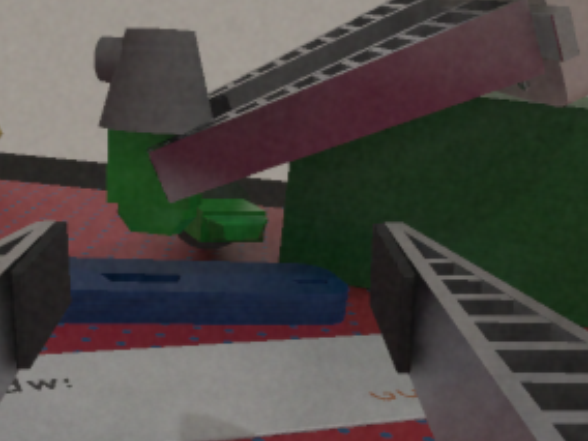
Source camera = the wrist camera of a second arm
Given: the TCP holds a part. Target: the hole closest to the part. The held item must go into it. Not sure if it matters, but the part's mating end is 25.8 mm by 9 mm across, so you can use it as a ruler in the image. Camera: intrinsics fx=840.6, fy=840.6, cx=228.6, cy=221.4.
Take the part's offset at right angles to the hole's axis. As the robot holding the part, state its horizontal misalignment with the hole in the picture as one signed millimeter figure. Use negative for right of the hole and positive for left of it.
-2.2 mm
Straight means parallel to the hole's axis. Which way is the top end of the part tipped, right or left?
It's tipped left.
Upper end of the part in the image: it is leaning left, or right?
left
